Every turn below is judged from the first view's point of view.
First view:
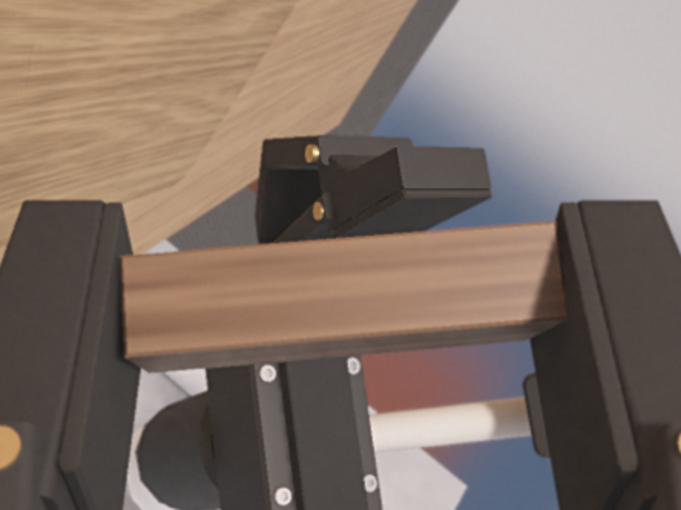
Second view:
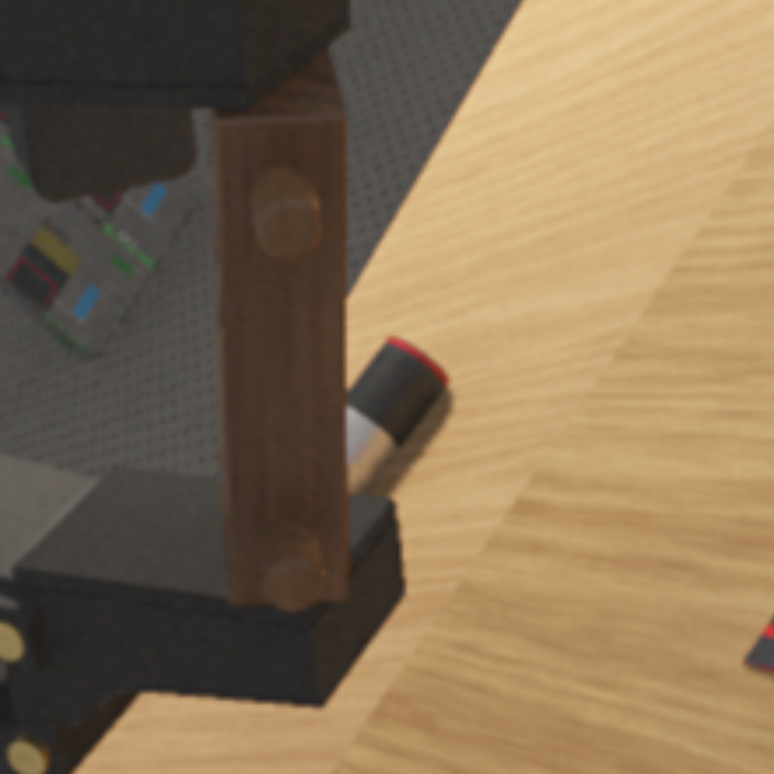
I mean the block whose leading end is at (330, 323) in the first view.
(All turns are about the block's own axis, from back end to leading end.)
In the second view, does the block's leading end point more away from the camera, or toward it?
Toward
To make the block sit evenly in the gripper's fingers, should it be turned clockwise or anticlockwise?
Clockwise
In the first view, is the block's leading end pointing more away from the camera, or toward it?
Away
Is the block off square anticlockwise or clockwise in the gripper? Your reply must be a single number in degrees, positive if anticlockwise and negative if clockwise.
5.1
